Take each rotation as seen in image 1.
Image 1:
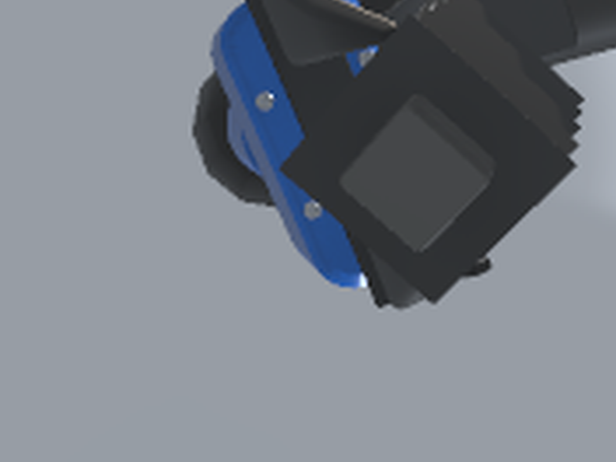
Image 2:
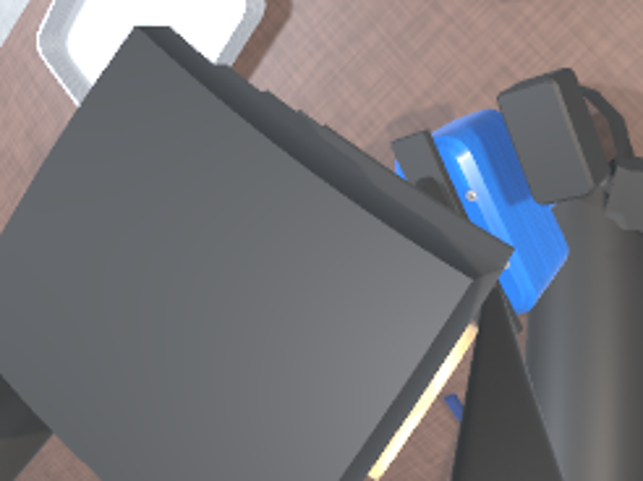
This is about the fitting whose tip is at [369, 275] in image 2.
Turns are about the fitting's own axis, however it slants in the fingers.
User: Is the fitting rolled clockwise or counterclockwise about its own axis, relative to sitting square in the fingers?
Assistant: Counterclockwise
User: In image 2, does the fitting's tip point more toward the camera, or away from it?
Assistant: Away
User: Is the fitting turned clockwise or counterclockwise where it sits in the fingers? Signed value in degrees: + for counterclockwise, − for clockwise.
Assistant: 28
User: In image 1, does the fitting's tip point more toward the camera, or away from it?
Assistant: Toward
